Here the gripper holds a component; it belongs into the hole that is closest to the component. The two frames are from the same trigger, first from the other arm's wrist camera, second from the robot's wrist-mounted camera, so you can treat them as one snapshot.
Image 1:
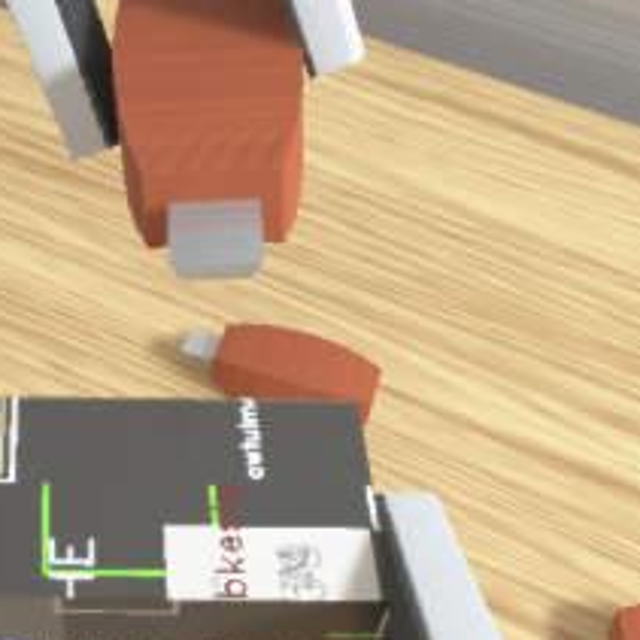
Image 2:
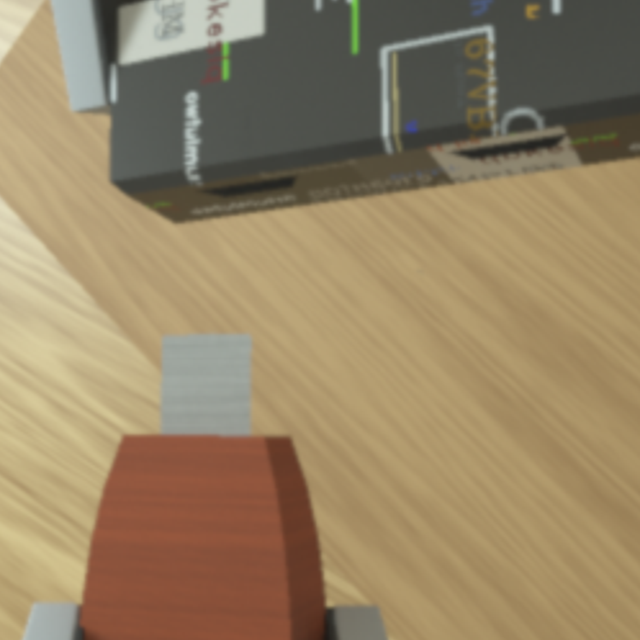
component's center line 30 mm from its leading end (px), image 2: (207,593)
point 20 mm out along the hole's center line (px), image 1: (179,282)
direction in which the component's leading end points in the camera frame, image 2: [0.01, -1.00, 0.03]
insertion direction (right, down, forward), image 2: [0.01, -0.99, 0.16]
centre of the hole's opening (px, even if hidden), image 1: (189,421)

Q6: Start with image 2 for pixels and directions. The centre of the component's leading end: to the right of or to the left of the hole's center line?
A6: left

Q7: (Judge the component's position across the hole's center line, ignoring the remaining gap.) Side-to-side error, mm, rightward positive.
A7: -5 mm
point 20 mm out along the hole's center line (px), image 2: (251,350)
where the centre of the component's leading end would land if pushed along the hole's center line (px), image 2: (210,183)

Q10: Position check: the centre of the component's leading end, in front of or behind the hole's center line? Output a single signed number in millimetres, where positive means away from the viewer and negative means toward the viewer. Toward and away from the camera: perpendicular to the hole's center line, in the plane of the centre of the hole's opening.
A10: -2

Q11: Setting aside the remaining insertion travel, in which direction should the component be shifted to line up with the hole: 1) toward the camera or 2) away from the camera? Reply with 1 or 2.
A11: 2
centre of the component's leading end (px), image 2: (209,335)

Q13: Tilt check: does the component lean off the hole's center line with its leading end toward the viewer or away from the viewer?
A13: toward

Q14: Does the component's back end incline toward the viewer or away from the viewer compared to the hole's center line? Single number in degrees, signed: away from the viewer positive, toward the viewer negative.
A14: +7.1
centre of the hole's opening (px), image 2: (252,187)
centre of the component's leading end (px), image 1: (216,272)
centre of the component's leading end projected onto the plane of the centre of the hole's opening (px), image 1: (229,401)

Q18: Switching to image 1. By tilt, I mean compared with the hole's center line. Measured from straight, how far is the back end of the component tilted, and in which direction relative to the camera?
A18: 6.7°, away from the camera
